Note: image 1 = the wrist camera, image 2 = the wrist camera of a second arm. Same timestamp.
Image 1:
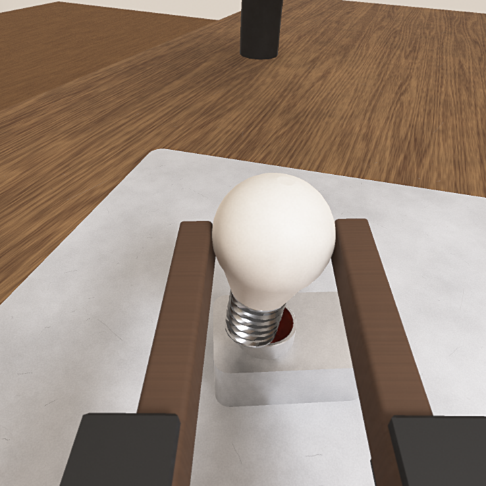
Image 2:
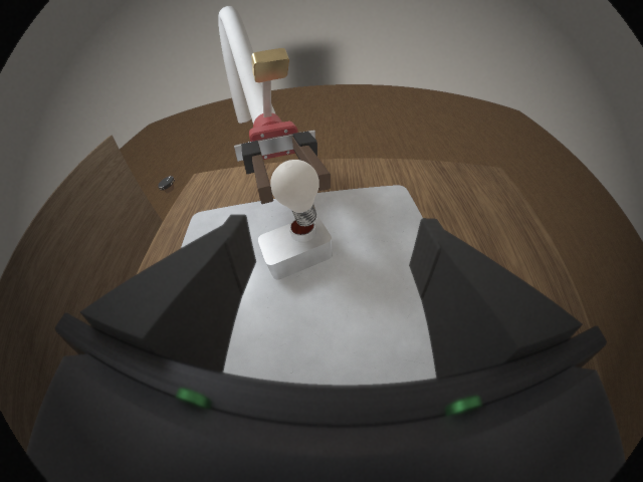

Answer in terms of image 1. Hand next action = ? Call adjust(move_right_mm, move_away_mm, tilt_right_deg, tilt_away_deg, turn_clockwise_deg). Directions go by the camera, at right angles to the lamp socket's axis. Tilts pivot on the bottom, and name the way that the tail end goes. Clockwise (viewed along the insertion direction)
adjust(7.5, 7.6, -7, -4, 0)
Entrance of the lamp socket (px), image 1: (266, 320)
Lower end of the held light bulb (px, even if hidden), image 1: (250, 327)
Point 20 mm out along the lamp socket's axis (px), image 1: (269, 293)
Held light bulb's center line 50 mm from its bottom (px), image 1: (270, 246)
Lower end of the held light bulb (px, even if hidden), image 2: (306, 218)
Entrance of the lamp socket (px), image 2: (302, 225)
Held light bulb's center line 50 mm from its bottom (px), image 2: (296, 187)
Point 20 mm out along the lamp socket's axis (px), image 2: (299, 213)
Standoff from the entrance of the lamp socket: 2.6 mm
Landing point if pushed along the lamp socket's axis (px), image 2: (307, 219)
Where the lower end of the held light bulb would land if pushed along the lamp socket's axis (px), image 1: (250, 331)
